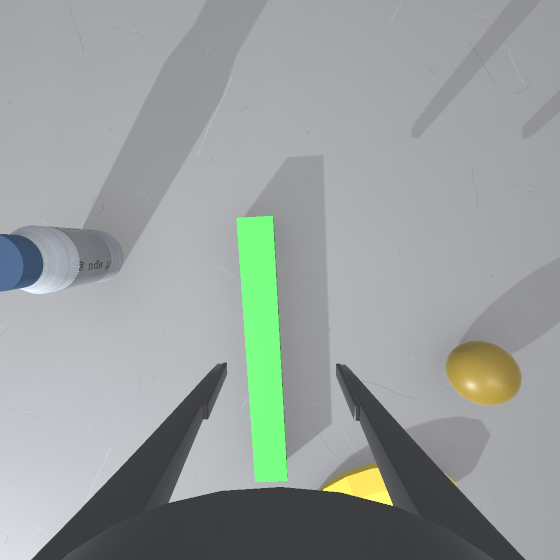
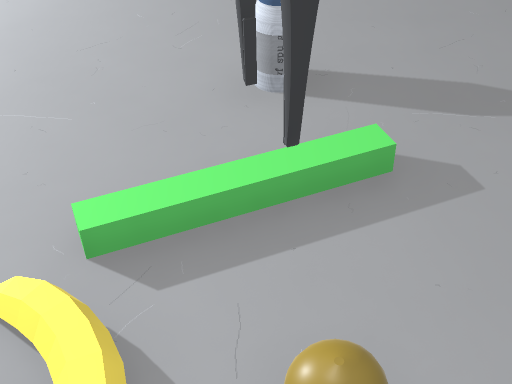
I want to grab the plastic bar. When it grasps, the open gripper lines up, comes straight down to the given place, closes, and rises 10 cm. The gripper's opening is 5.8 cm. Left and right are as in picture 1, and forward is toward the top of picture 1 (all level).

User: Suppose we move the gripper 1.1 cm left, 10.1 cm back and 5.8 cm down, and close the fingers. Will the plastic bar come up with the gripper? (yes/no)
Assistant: yes
